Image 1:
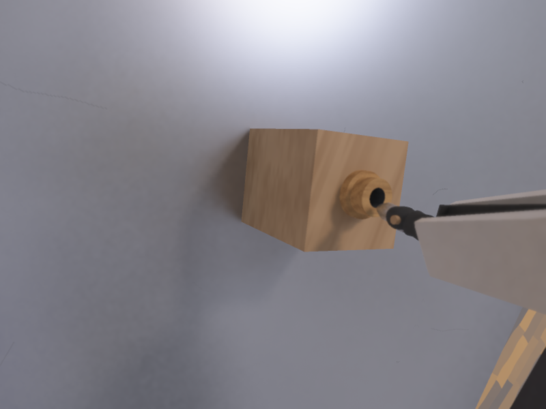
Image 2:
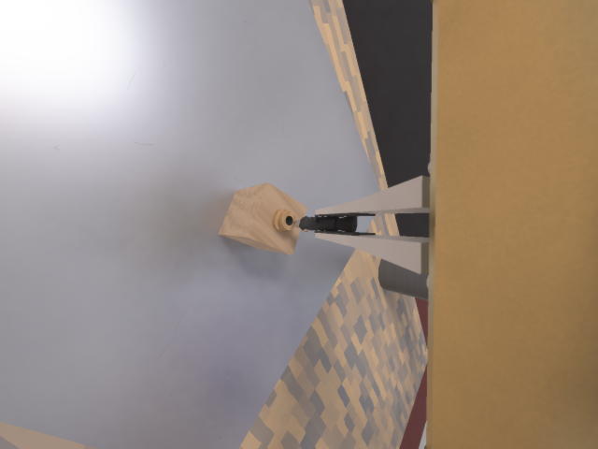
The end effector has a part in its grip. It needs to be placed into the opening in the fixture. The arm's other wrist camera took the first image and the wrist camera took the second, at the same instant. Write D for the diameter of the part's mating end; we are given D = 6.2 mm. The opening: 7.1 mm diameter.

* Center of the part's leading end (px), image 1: (379, 208)
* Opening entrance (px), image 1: (377, 197)
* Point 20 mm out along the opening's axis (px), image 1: (421, 207)
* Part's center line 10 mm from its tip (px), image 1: (401, 217)
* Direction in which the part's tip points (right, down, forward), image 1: [-0.51, -0.31, 0.80]
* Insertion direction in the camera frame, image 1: [-0.48, -0.16, 0.86]
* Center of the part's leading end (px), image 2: (294, 223)
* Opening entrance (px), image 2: (289, 220)
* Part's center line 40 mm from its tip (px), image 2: (344, 224)
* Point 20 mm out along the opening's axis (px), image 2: (308, 220)
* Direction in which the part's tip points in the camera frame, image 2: [-0.78, -0.01, 0.63]
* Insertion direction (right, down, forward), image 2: [-0.67, -0.01, 0.74]
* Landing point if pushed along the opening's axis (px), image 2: (292, 223)
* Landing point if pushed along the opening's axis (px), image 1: (374, 206)

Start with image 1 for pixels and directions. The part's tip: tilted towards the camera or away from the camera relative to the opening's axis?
Towards

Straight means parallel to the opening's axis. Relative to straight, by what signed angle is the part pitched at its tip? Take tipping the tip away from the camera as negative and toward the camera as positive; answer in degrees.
+5°

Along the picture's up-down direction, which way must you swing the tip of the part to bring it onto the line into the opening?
Downward

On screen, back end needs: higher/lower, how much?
Higher, 8°
